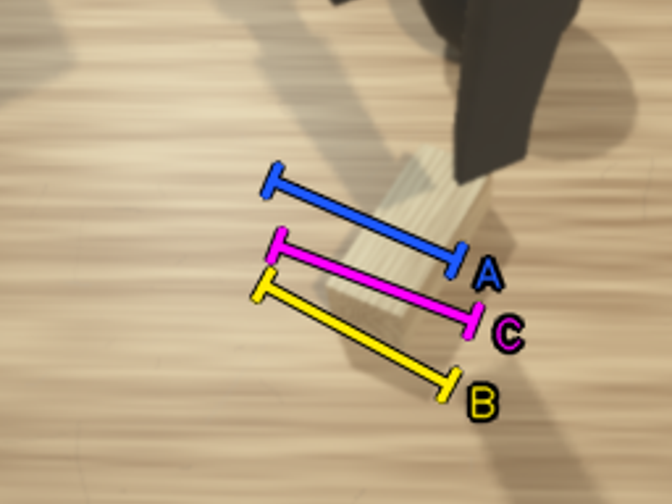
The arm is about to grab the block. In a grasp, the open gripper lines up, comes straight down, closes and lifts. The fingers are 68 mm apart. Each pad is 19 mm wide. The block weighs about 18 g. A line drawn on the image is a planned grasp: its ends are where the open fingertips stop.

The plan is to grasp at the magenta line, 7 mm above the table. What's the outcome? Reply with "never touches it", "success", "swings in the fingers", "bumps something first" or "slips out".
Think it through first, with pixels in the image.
Open fingertips: [276, 245] and [473, 321]
Way in: clear.
The fingers overlap it by 12 mm from their tips.
Width at the pads: 26 mm
Once gripped, the pads press on it head-on.
Weight: about 18 g
Center of mass: [413, 242], 17 mm horizontally from the middle of where it's gripped
The pads can hold that.
Answer: success
